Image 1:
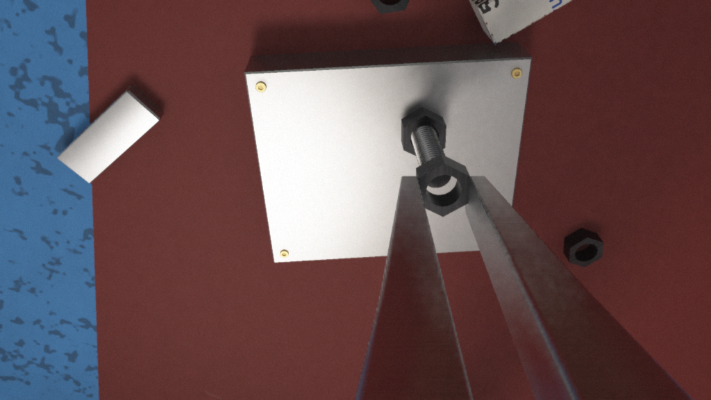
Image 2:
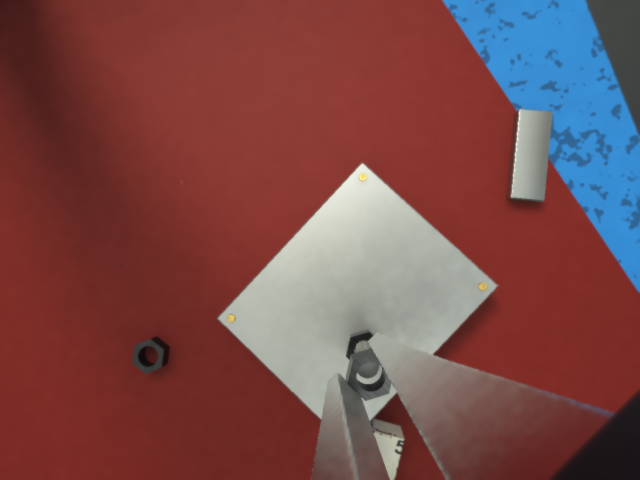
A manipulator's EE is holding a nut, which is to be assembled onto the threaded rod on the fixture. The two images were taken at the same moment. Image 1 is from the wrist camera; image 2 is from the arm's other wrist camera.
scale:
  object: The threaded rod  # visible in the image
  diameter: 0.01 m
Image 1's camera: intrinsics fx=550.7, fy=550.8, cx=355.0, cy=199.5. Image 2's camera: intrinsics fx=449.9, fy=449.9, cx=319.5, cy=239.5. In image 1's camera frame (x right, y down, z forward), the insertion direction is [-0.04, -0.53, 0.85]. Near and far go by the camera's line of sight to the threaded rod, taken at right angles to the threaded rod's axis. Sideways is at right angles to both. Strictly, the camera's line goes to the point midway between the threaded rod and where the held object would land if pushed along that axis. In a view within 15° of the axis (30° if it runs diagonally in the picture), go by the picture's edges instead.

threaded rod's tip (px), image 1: (437, 176)
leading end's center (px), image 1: (440, 179)
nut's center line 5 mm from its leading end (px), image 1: (442, 186)
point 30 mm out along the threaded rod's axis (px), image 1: (454, 227)
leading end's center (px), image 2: (367, 370)
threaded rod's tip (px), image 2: (367, 366)
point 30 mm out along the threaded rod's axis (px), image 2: (370, 388)
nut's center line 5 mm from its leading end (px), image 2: (369, 374)
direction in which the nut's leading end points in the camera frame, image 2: [-0.03, -0.01, 1.00]
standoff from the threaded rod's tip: 0.35 cm
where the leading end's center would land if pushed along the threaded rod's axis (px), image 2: (367, 368)
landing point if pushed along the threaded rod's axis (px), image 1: (438, 174)

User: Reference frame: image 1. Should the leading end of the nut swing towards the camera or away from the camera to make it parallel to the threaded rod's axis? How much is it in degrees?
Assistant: 6° towards

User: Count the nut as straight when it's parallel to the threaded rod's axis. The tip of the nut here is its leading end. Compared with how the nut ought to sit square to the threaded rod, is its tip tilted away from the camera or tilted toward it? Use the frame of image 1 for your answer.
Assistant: Away from the camera

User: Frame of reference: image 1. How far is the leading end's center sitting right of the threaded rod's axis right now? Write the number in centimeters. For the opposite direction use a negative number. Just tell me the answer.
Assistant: 0.05

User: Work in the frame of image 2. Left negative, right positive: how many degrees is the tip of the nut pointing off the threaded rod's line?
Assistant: -6°

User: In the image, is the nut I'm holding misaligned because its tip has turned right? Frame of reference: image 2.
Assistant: No
